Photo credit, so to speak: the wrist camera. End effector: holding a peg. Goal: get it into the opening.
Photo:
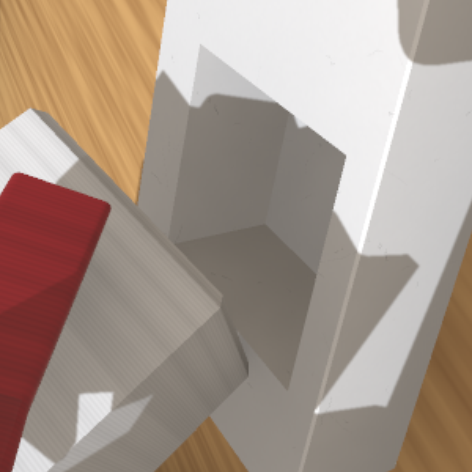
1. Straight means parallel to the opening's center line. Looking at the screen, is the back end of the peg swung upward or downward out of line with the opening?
downward
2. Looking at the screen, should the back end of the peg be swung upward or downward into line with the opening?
upward
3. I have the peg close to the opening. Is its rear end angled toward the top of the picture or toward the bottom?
Bottom
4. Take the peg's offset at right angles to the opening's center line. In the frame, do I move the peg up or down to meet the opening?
up
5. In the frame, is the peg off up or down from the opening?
down
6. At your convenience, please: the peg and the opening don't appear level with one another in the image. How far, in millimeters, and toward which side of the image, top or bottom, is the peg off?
Toward the bottom, 3 mm
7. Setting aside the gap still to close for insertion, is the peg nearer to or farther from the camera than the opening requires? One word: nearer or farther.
farther
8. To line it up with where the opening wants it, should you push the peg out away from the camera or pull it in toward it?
Pull in
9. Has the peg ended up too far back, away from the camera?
Yes
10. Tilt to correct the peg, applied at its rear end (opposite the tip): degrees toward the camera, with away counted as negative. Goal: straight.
18°
